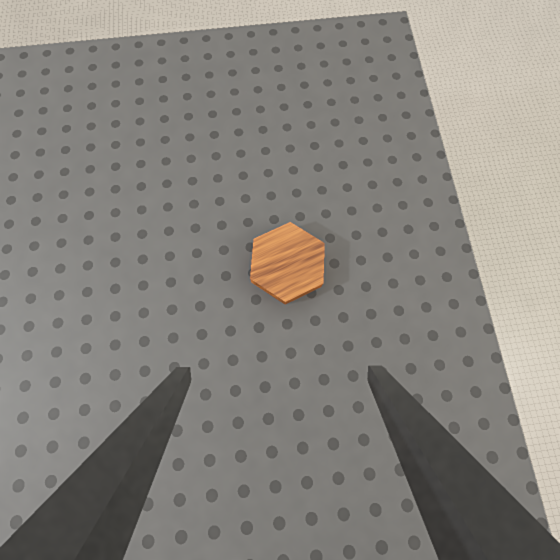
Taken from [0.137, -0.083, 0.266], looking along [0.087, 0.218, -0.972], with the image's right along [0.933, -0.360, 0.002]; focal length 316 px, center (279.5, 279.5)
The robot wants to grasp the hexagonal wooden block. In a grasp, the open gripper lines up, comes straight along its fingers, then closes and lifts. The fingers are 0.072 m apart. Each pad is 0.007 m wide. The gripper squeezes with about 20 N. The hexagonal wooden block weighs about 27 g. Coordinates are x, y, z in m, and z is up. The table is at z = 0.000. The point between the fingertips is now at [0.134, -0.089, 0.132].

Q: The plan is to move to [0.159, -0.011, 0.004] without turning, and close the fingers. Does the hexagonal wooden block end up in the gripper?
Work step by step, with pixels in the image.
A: Open fingertips: [230, 266] and [314, 265]
Their height above the table: 0.004 m
Way in: a finger hits the hexagonal wooden block at [316, 273].
Answer: No

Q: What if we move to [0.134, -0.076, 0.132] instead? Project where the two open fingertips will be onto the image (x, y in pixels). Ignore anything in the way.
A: [181, 343] and [354, 341]

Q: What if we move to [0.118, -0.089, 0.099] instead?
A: [177, 381] and [320, 380]
